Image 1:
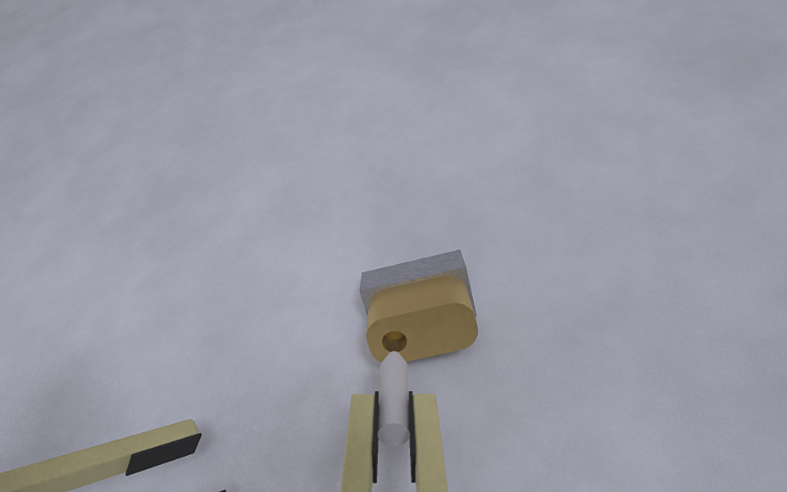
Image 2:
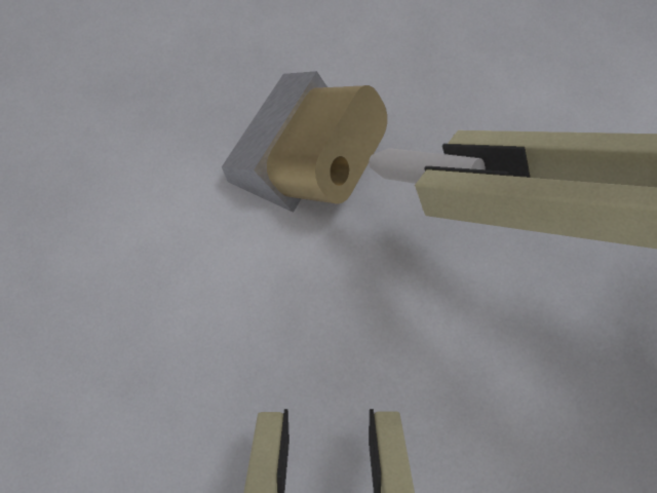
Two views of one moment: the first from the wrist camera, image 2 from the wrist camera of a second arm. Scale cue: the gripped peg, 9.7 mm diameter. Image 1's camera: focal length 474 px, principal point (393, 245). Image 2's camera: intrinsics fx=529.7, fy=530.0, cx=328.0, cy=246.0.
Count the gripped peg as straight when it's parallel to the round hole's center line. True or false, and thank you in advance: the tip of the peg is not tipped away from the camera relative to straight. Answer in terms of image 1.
True

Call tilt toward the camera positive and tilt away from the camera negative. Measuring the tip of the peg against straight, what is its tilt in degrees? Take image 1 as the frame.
+4°

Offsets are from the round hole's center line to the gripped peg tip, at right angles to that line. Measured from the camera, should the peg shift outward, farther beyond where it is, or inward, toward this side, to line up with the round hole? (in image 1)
Outward

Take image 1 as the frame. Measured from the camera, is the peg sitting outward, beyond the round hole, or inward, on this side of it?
Inward

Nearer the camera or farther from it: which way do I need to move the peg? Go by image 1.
Farther from it.
